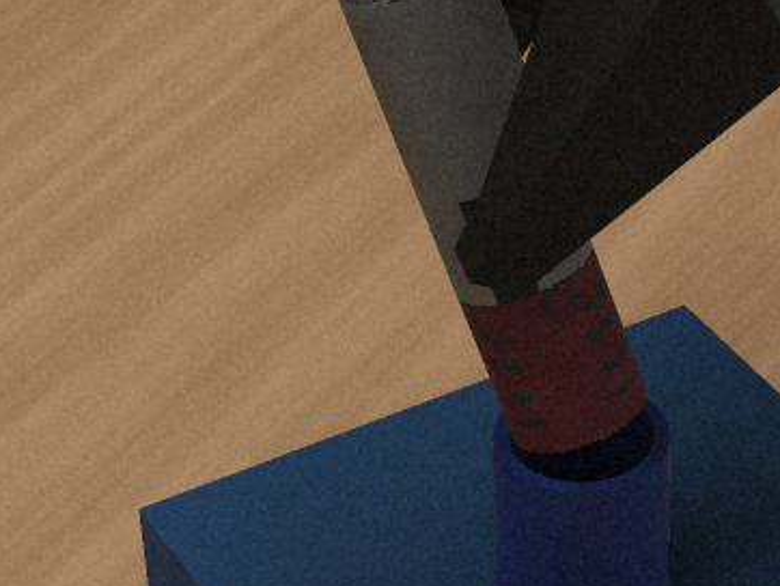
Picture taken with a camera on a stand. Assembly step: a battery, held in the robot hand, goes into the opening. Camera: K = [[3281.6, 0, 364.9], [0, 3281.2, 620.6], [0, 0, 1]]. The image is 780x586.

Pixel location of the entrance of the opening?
(581, 435)
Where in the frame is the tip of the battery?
(581, 417)
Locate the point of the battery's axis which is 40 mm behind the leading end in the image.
(444, 64)
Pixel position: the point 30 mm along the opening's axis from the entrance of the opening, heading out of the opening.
(580, 191)
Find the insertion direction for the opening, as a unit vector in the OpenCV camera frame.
[0.05, 0.74, 0.67]
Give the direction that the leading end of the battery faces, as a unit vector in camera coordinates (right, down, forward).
[0.36, 0.82, 0.45]
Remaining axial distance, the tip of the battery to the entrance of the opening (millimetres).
3.5 mm
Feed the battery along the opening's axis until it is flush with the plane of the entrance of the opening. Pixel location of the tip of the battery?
(581, 444)
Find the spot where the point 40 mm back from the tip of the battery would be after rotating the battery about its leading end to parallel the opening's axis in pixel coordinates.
(580, 80)
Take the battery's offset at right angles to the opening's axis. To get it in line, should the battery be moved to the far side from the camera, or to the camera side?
To the far side from the camera, 1.4 mm.
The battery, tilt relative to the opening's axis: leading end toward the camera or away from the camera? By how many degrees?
toward, 12°
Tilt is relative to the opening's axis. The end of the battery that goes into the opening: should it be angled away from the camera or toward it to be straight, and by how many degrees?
Away from the camera, 12°
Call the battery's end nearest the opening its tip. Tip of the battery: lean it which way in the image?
Left
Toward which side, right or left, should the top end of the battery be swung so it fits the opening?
right
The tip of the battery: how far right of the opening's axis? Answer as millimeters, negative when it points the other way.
+0.1
